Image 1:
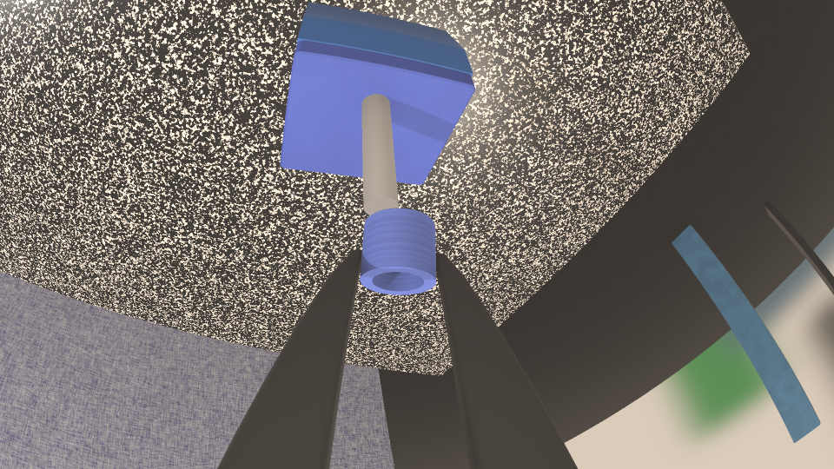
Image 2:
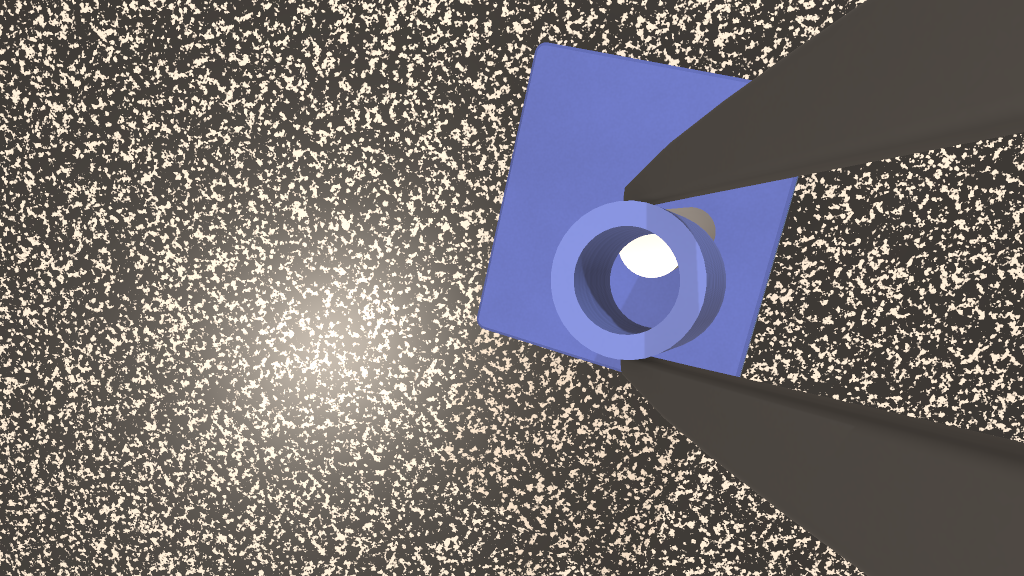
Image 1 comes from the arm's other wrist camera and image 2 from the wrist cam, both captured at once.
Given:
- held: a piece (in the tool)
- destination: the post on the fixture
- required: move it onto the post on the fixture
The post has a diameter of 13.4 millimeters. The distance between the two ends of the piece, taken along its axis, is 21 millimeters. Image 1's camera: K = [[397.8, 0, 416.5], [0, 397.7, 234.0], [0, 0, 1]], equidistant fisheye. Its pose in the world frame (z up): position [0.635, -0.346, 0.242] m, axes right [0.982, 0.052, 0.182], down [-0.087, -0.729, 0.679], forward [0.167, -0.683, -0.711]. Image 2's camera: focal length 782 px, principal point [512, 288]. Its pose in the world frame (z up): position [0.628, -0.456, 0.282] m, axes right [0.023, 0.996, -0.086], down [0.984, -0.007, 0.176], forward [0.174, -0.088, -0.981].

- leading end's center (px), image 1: [399, 226]
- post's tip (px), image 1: [381, 207]
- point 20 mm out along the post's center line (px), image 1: [384, 253]
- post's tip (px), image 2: [651, 244]
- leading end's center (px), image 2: [655, 280]
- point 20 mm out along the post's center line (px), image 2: [631, 250]
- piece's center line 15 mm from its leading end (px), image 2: [635, 280]
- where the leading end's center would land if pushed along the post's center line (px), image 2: [664, 275]
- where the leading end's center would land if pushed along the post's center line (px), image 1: [397, 202]
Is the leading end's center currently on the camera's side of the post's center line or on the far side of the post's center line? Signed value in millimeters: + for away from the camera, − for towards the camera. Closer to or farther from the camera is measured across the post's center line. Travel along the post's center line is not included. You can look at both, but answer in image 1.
-2.3
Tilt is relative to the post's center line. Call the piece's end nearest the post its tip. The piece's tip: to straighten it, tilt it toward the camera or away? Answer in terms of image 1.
Away, by 3°.
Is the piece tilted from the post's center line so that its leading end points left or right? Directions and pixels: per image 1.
right
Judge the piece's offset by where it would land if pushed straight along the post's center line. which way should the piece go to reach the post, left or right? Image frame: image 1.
left
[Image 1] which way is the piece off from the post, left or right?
right
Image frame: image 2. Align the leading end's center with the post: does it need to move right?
no
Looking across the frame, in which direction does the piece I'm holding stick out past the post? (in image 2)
To the right.
